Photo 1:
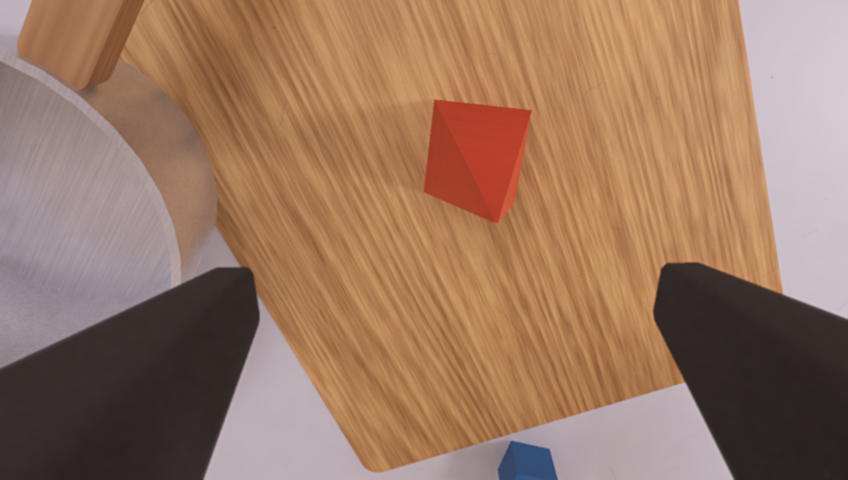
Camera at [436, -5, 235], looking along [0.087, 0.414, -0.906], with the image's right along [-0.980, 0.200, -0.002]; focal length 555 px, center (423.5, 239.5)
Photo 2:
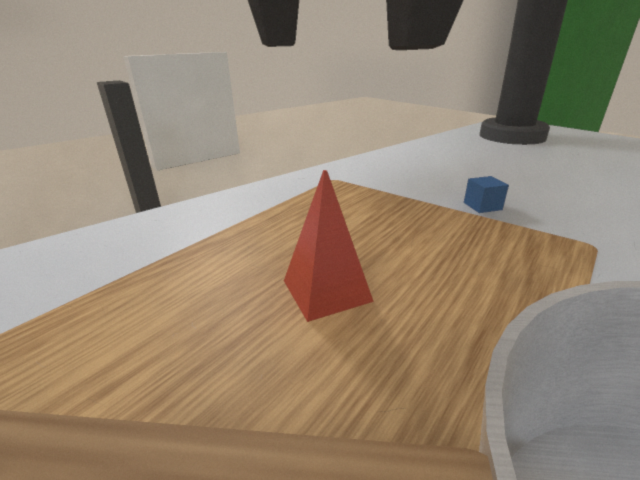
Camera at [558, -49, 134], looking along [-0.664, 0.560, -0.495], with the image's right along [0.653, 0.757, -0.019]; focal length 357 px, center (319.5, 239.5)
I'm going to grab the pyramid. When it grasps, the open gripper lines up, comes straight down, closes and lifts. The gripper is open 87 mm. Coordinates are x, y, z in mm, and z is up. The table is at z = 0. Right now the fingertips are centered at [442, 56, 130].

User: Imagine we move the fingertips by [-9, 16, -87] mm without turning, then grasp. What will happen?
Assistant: It's held firmly, and lifts cleanly.

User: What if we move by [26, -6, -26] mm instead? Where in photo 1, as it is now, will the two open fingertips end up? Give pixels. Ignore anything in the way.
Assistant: [180, 242] and [514, 238]

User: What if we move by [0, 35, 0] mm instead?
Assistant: [303, 416] and [660, 413]

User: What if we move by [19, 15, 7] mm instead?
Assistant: [189, 382] and [581, 379]
